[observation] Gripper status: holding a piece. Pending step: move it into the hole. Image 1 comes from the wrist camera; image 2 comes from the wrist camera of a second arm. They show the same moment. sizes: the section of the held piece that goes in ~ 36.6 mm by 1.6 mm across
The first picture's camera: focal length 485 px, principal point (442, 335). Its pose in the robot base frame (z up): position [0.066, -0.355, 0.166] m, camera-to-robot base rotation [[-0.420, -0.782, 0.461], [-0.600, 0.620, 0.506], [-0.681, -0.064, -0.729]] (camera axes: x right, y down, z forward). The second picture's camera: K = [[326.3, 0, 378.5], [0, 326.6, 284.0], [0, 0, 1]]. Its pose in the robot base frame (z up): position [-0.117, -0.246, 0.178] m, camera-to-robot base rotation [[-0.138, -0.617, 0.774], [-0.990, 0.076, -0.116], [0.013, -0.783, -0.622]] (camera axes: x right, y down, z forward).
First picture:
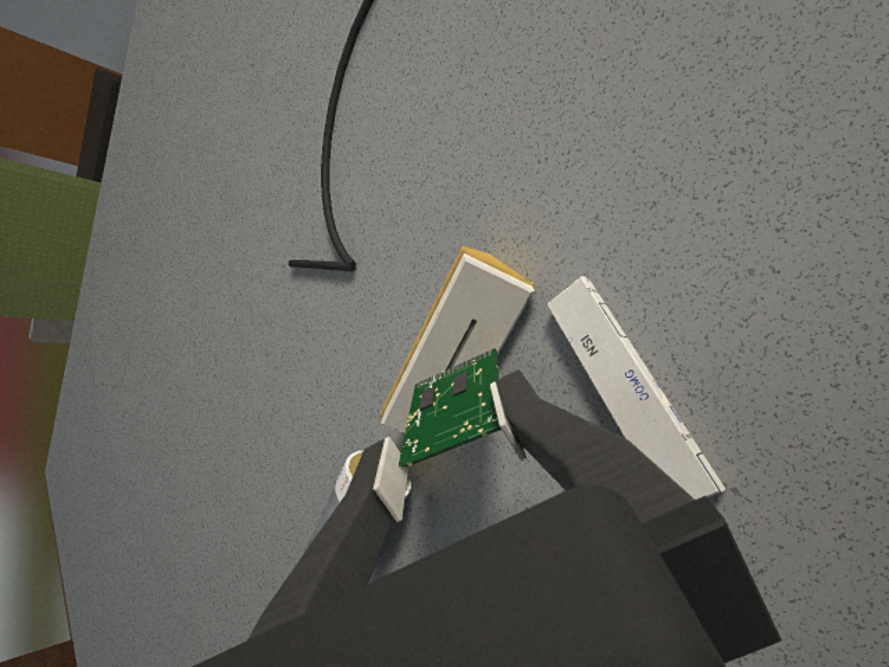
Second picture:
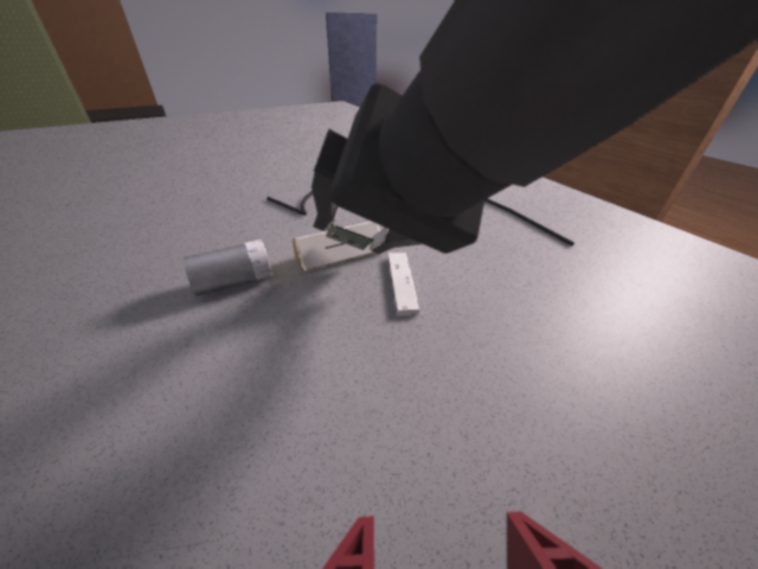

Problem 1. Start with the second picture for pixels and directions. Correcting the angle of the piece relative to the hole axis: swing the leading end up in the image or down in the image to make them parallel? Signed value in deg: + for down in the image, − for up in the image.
4

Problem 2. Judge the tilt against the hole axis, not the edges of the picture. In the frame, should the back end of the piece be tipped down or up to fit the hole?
up

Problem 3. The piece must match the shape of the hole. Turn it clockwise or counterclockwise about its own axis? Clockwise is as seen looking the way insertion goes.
Counterclockwise

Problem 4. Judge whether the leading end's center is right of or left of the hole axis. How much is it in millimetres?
Left, 0.9 mm

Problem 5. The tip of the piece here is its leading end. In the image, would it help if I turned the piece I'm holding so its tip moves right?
No
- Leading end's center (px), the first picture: (455, 367)
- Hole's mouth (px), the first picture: (454, 358)
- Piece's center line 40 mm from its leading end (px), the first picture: (449, 432)
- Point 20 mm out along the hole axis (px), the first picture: (454, 379)
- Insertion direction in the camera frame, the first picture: [0.03, -0.35, 0.94]
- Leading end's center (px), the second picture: (344, 243)
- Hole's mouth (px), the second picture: (344, 243)
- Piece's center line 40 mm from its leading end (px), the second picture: (350, 234)
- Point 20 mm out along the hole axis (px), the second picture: (349, 238)
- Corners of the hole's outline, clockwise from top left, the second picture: (324, 246), (361, 237), (362, 240), (325, 249)
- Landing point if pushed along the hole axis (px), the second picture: (343, 244)
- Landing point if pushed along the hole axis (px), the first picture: (455, 361)

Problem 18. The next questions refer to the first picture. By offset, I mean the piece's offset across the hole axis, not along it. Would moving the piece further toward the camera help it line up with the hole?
Yes

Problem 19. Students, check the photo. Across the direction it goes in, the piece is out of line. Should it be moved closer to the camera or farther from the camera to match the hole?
Closer
